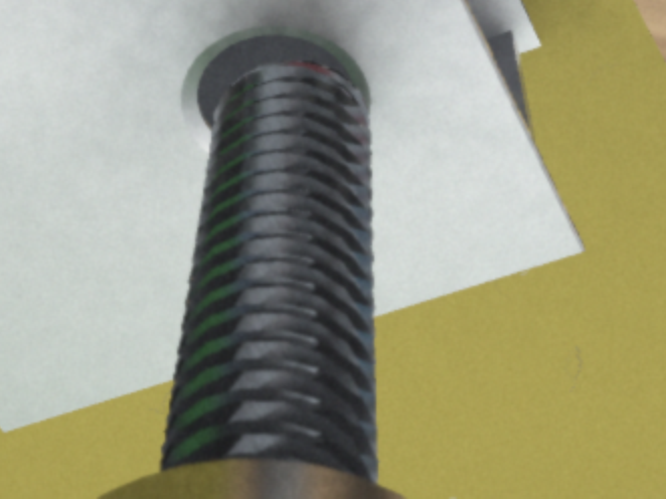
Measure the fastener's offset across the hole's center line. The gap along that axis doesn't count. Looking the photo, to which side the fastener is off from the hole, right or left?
Right
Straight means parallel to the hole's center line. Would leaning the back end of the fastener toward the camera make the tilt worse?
Yes
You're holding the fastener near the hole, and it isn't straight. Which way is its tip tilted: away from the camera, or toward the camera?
away
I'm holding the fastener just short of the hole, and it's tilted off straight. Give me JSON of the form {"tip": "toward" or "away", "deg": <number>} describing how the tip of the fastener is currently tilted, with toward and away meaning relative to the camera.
{"tip": "away", "deg": 4}
